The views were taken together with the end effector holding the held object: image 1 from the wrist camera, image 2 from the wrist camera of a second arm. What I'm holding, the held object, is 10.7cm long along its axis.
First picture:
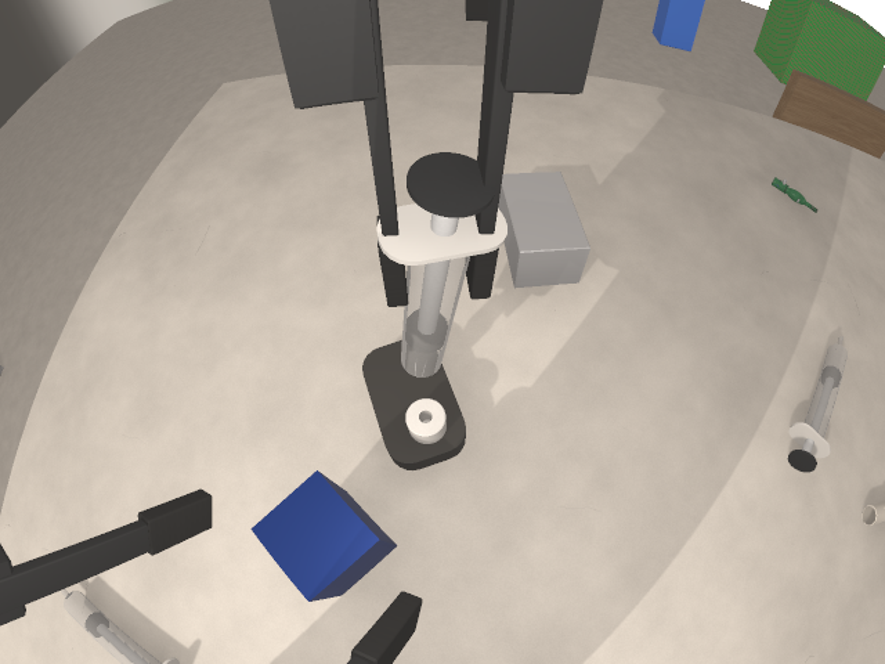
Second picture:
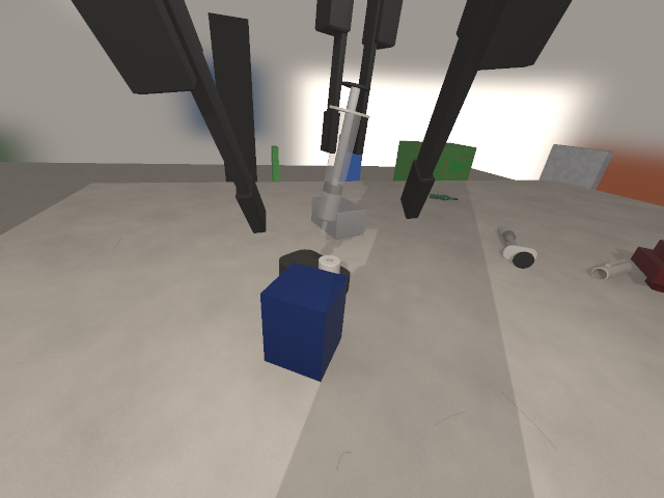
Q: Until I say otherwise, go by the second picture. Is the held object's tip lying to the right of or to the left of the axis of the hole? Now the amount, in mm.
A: 7.1 mm left
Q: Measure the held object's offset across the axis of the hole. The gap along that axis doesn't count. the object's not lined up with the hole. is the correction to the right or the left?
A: to the right
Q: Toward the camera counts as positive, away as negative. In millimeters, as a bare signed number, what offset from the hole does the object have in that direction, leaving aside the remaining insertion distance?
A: -11.0
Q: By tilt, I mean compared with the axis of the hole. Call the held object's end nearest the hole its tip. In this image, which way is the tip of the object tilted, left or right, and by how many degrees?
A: Left, 8.8 degrees
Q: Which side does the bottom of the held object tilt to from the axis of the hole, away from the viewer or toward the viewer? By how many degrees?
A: 1.4° toward
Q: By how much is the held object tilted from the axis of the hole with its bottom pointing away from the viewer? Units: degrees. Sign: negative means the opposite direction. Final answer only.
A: -1.4
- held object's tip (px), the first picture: (418, 373)
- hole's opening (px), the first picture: (425, 416)
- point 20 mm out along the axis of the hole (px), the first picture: (421, 400)
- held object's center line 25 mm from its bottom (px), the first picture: (423, 348)
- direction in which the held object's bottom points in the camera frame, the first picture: [-0.09, 0.44, 0.89]
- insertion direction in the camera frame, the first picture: [0.06, 0.48, 0.87]
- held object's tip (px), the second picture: (322, 234)
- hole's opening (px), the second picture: (329, 260)
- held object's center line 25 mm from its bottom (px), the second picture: (329, 205)
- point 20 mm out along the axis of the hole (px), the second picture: (331, 237)
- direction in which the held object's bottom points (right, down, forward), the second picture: [-0.22, 0.88, 0.42]
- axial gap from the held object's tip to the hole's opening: 16.6 mm
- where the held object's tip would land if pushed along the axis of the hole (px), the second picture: (321, 253)
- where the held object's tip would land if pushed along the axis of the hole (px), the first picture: (422, 389)
